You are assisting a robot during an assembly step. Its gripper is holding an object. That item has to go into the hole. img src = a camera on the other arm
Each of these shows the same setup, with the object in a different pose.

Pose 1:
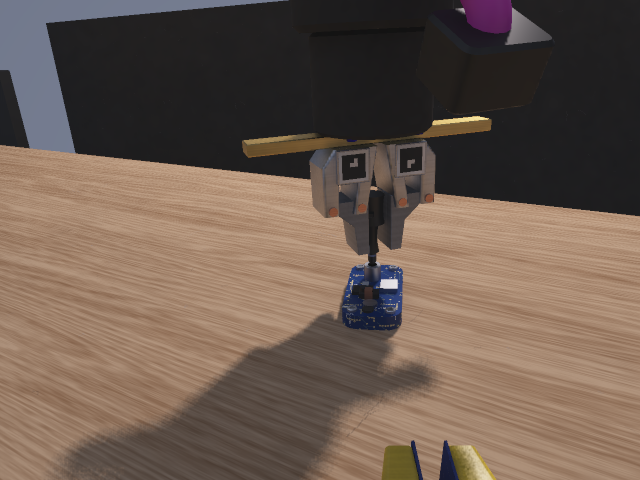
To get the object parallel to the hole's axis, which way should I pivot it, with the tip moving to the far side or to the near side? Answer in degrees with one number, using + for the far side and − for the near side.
0
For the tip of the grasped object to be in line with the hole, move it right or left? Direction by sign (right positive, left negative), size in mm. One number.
0.0

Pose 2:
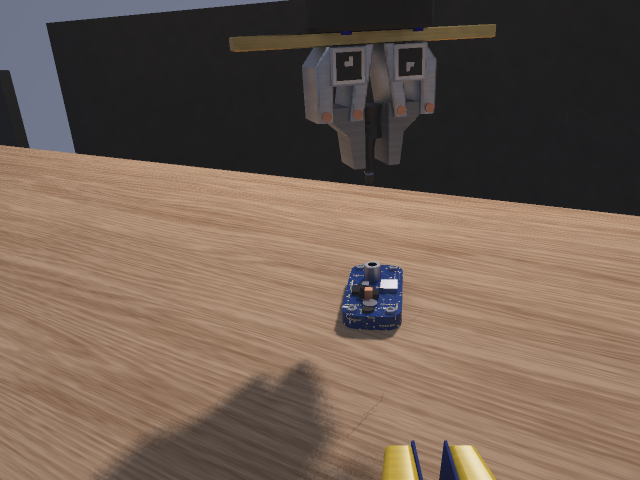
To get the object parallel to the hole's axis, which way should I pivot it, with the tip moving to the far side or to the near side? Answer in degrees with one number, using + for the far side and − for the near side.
0
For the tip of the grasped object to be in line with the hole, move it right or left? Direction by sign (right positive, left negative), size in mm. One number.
1.2

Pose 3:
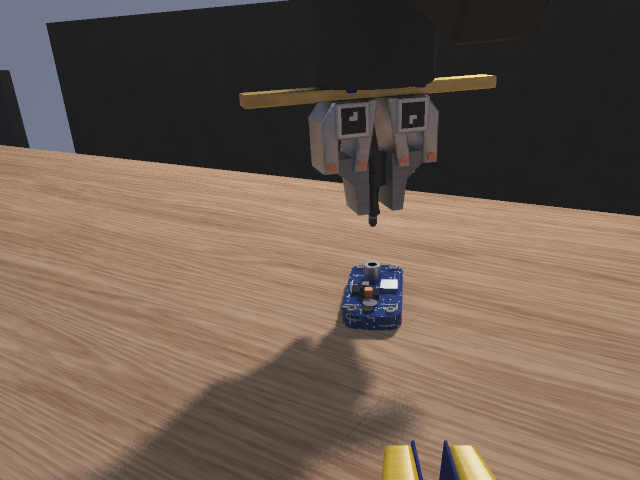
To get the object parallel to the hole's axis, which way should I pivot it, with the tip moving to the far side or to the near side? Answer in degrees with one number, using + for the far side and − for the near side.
-3
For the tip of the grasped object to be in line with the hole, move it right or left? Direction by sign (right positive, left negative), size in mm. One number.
-0.5

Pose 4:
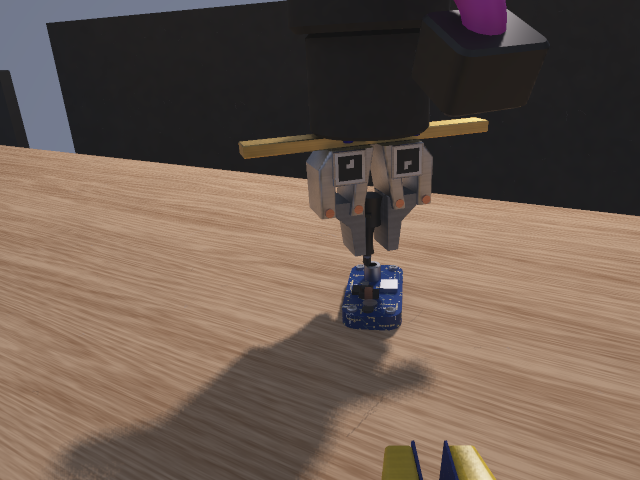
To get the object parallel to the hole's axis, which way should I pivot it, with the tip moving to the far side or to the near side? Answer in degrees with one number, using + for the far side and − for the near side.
1
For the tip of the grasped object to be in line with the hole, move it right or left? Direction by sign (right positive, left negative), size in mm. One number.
3.1
